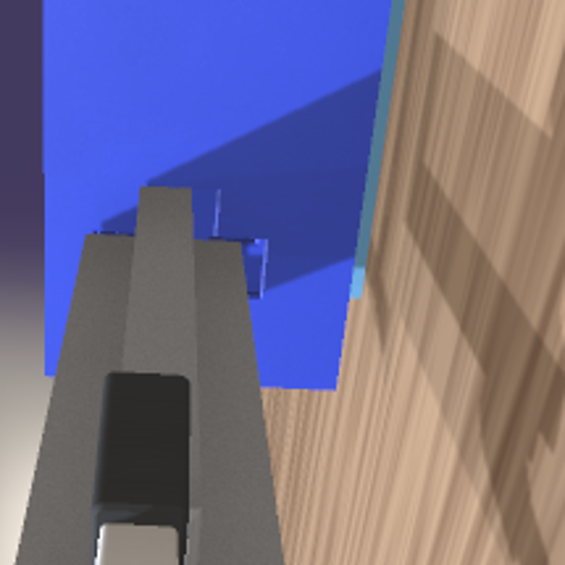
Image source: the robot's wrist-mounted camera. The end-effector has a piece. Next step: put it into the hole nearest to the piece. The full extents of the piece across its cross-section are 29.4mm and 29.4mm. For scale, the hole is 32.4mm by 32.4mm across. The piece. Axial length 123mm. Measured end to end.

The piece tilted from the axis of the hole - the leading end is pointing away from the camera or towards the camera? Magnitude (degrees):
Away, 10°

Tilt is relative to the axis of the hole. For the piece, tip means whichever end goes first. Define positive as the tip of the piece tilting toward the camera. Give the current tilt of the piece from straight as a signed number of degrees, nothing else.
-10

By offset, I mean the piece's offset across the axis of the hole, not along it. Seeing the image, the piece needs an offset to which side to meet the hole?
The right

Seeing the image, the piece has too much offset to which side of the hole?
The left

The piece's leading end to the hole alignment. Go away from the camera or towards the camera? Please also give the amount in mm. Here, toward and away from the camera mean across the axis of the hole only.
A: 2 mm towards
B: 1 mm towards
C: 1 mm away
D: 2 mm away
D

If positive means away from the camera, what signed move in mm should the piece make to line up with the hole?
+2 mm
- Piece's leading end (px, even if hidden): (161, 259)
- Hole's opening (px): (179, 265)
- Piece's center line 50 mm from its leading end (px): (157, 362)
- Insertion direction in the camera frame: [0.04, -0.55, 0.84]
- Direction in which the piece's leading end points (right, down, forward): [0.03, -0.39, 0.92]
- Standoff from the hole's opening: 3 mm
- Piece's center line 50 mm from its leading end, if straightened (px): (155, 410)
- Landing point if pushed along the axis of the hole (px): (162, 253)
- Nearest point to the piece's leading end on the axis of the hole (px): (179, 271)
